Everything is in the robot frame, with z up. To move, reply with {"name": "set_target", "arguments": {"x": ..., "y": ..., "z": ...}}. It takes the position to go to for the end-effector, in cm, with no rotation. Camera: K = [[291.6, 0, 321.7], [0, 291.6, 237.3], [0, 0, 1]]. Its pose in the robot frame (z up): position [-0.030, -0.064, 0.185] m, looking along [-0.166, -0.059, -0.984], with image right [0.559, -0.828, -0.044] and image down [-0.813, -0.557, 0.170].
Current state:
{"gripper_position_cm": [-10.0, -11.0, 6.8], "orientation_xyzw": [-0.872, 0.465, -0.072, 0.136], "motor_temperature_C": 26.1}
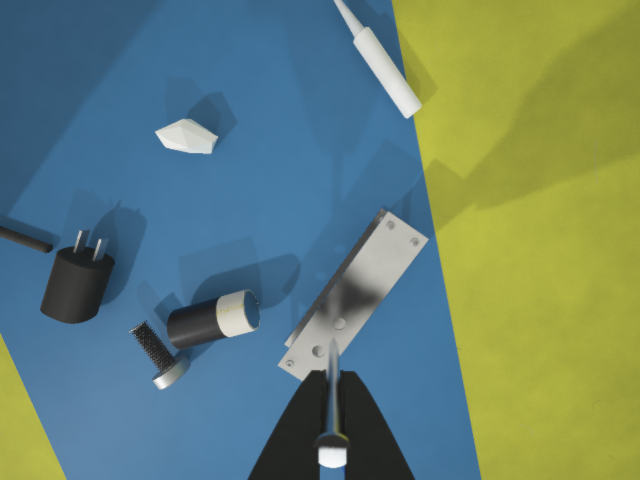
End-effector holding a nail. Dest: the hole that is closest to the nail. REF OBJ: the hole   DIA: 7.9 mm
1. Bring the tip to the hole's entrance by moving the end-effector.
{"name": "set_target", "arguments": {"x": -9.5, "y": -11.0, "z": 6.0}}
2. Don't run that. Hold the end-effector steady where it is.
{"name": "set_target", "arguments": {"x": -10.0, "y": -11.0, "z": 6.8}}
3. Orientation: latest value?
[-0.872, 0.465, -0.072, 0.136]
